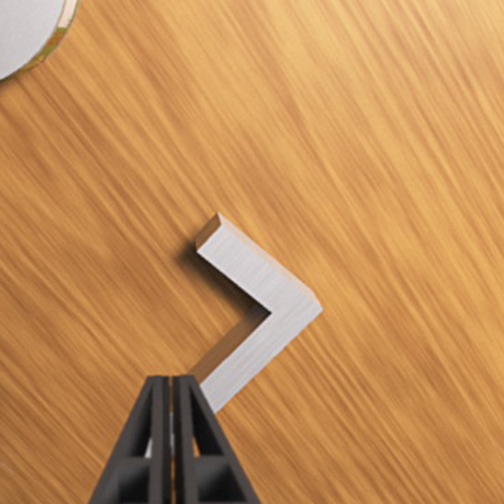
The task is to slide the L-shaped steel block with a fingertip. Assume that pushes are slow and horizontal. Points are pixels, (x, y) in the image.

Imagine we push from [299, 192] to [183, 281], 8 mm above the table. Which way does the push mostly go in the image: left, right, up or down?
left

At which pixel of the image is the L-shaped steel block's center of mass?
[228, 341]

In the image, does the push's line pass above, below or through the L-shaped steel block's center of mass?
Above it

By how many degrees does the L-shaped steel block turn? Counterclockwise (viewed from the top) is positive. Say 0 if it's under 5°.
29
